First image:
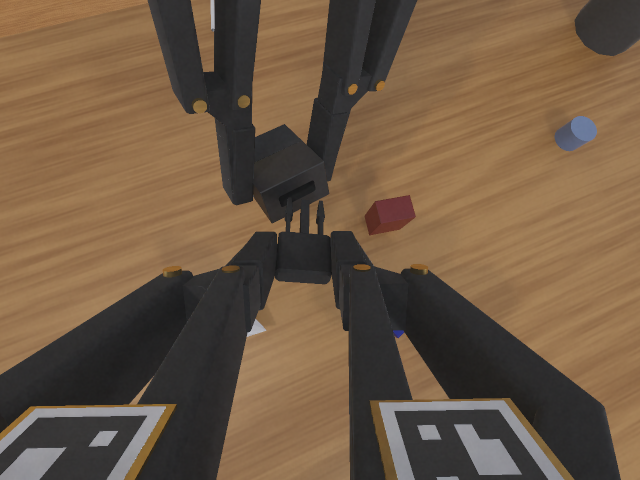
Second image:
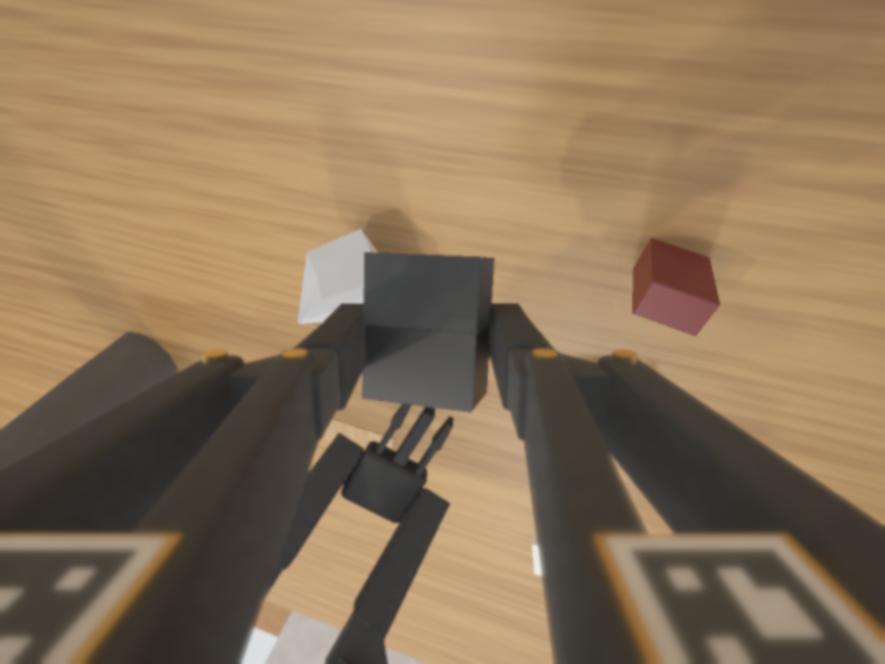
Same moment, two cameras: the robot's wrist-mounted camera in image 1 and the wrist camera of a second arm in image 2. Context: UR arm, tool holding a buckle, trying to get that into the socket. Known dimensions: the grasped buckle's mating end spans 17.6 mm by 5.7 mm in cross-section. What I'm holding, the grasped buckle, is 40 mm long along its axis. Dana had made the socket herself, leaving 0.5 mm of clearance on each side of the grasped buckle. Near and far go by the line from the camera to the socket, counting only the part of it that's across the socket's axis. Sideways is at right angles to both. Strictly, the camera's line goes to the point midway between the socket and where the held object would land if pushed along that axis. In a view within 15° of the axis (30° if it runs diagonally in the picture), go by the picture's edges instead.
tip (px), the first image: [304, 203]
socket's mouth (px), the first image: [297, 193]
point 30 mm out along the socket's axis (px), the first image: [331, 233]
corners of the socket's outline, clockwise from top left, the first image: [278, 197], [313, 179], [316, 190], [281, 207]
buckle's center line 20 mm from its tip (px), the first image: [304, 237]
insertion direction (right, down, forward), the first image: [-0.50, -0.62, 0.60]
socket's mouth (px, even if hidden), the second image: [426, 396]
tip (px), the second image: [431, 410]
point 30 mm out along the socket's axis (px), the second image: [423, 491]
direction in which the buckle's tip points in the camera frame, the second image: [0.50, -0.81, -0.29]
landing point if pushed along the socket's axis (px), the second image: [431, 394]
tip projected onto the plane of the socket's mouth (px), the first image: [299, 197]
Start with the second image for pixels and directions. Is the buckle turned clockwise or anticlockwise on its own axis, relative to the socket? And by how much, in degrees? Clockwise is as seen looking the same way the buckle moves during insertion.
clockwise, 17 degrees
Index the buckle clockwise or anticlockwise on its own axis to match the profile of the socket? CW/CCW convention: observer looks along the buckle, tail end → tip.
anticlockwise
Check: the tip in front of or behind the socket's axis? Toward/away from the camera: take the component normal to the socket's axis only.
behind
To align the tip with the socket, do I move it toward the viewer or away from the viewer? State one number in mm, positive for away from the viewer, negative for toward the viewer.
-2.4
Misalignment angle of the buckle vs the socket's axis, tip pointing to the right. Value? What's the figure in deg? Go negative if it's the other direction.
28
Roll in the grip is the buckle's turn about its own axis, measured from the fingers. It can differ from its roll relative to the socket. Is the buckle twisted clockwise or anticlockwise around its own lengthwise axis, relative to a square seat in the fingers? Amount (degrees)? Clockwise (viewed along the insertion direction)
clockwise, 9 degrees
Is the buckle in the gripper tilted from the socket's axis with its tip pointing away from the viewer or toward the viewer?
toward
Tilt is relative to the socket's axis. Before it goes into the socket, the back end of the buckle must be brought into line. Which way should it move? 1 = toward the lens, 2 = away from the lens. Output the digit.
1
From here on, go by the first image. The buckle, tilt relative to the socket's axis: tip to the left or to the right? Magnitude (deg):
right, 29 degrees
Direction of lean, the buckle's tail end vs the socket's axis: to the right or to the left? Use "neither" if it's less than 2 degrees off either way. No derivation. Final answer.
left
